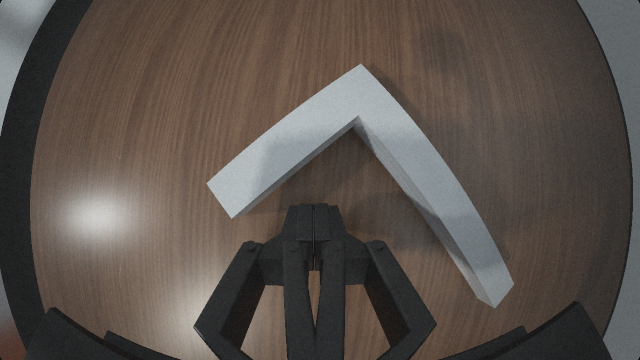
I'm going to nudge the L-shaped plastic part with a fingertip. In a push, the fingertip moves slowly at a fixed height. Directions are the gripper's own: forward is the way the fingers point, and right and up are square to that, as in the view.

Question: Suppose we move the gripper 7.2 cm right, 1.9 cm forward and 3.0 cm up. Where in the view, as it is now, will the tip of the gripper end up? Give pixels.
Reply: (445, 148)

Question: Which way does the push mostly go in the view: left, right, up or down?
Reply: right

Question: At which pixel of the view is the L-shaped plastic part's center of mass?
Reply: (397, 186)

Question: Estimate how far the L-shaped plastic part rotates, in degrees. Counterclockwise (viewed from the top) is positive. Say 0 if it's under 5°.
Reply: -18

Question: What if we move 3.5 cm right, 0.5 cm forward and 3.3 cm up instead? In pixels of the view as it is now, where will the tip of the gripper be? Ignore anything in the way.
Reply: (393, 150)
